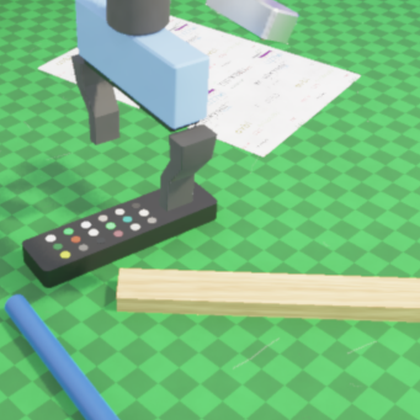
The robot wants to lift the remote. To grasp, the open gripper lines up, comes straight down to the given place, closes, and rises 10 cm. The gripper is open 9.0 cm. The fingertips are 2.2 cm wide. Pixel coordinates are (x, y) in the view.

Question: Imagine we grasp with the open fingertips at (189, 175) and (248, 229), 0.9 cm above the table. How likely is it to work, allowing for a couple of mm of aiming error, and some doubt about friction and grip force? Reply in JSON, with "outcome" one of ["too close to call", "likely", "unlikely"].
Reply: {"outcome": "too close to call"}
